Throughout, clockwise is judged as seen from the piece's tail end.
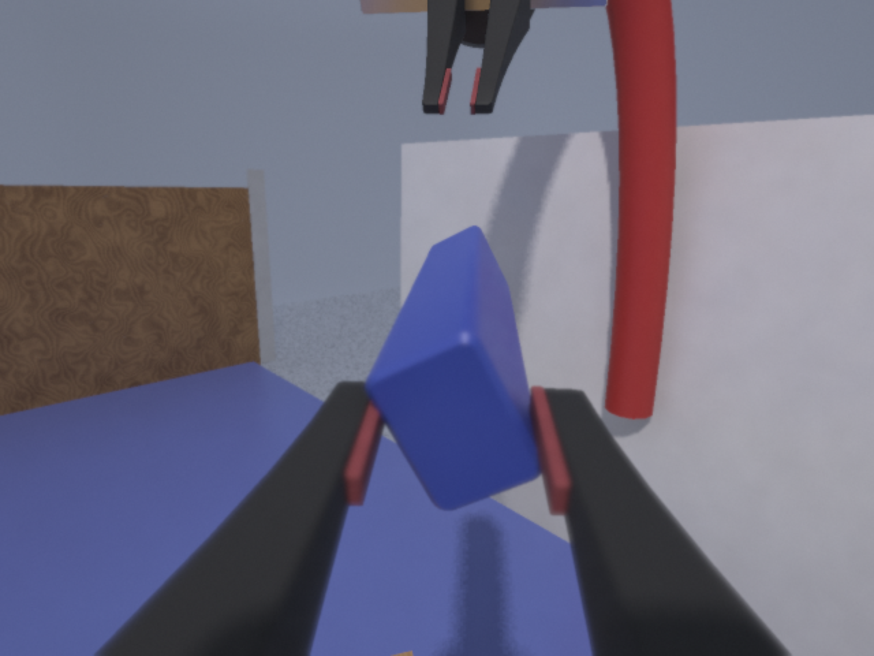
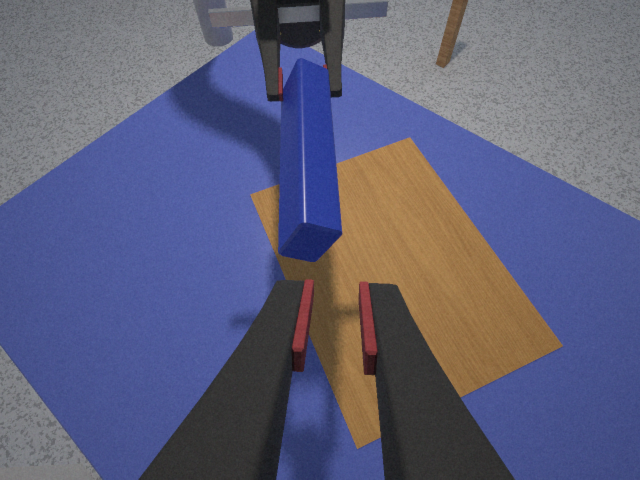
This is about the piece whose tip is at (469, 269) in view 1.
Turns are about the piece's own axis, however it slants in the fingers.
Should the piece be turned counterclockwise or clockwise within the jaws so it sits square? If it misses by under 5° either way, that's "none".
Clockwise
